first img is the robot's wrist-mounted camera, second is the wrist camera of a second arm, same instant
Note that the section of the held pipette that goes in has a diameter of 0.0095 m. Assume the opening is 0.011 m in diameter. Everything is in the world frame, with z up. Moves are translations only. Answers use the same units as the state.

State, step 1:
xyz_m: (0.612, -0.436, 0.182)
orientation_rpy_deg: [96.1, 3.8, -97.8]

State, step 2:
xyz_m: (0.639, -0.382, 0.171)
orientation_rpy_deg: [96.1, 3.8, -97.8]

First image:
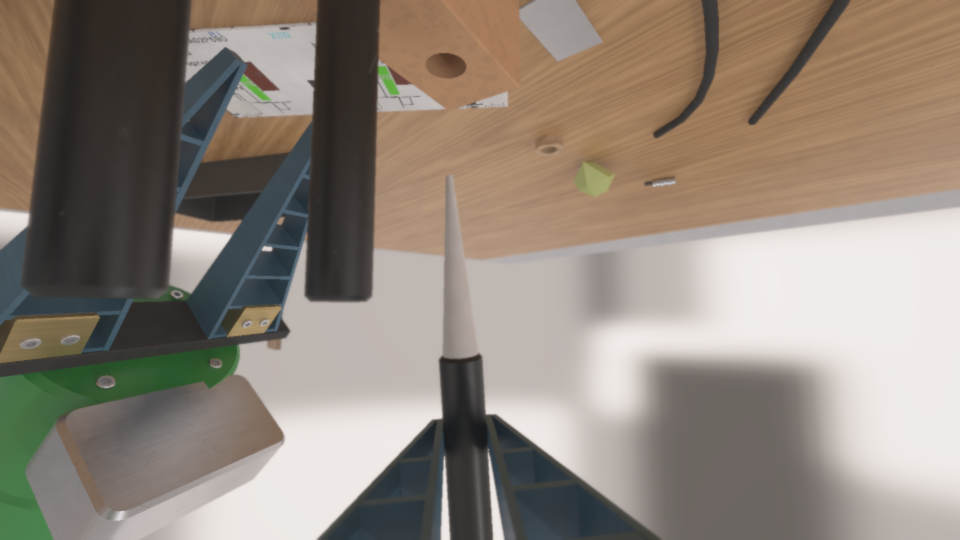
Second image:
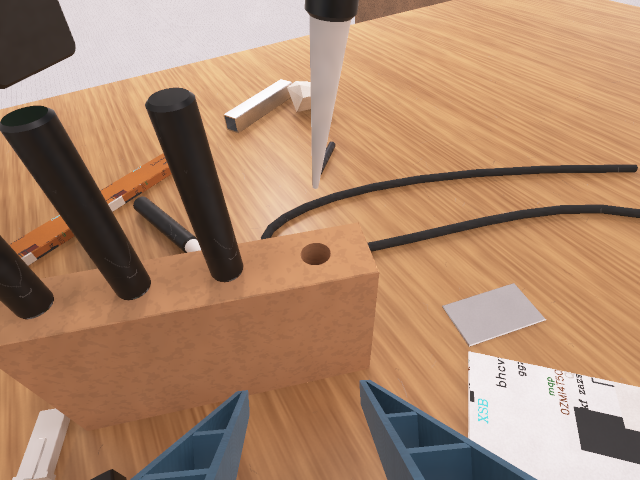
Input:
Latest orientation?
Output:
[96.1, 3.8, -97.8]
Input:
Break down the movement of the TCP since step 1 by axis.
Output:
(0.027, 0.054, -0.011)
